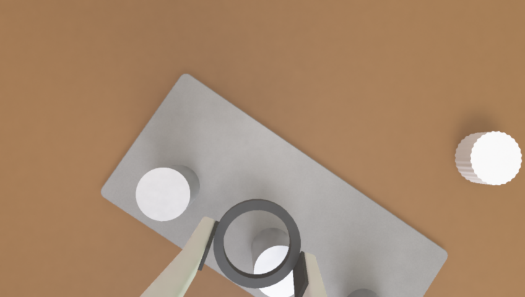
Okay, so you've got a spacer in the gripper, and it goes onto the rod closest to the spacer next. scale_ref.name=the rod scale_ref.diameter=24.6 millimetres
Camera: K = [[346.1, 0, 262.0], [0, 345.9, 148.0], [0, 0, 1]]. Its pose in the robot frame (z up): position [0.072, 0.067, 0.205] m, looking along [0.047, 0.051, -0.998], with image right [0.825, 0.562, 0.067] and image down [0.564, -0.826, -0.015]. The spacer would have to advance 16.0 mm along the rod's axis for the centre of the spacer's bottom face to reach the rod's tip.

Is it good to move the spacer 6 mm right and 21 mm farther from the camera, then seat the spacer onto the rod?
Yes. It's already straight, so go ahead.

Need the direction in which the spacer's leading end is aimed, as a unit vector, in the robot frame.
[0.00, 0.00, -1.00]

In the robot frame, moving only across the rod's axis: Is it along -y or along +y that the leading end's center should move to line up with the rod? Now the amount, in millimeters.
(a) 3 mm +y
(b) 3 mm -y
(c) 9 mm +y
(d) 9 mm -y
d

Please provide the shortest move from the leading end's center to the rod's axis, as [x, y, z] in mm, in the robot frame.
[20.2, -8.8, 0.0]

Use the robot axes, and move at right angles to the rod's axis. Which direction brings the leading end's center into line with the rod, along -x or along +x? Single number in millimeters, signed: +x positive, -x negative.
20

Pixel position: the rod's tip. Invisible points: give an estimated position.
(280, 271)

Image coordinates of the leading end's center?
(256, 241)

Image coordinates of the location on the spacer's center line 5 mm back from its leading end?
(257, 244)

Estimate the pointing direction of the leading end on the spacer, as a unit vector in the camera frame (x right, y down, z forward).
[-0.07, 0.01, 1.00]

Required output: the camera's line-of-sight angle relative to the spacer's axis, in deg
14

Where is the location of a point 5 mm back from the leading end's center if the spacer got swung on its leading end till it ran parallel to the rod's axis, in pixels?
(257, 244)

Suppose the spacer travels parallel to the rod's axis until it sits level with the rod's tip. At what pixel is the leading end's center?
(255, 232)

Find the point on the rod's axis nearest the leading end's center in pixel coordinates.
(284, 284)

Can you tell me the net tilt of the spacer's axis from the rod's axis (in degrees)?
0
